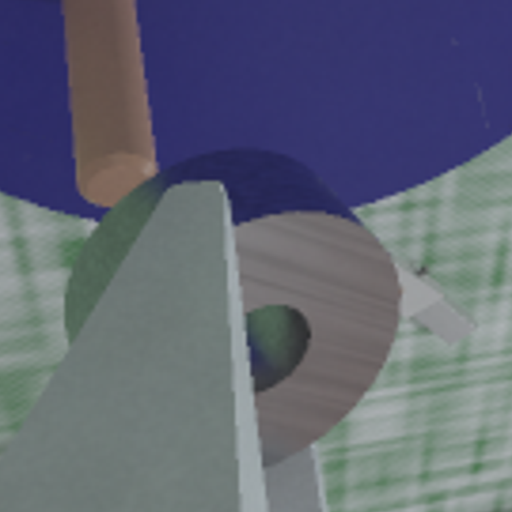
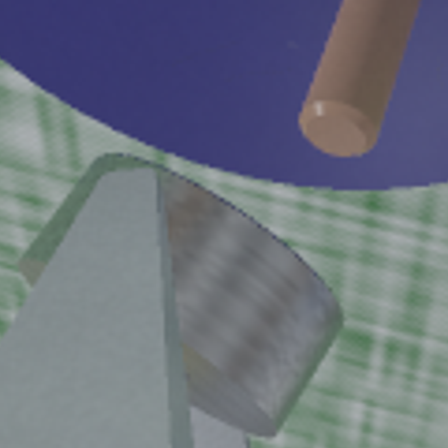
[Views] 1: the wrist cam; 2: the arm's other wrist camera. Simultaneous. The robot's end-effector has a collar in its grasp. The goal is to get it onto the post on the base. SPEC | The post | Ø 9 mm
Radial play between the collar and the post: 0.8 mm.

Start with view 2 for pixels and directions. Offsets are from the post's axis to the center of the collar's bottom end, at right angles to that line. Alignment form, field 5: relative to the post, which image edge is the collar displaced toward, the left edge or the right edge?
Left edge

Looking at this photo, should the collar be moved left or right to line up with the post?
It should be moved right.

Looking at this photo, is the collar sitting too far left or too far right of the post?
It's sitting too far left.

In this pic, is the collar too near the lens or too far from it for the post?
Too far

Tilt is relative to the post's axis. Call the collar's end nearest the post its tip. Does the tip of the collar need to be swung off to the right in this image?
No.

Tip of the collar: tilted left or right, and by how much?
Right by 13.0°

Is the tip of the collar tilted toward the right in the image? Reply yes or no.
yes

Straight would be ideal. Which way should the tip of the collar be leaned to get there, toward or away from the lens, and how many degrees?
Away from the lens, 17.4°

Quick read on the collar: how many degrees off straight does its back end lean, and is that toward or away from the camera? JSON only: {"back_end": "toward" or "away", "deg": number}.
{"back_end": "away", "deg": 17.4}
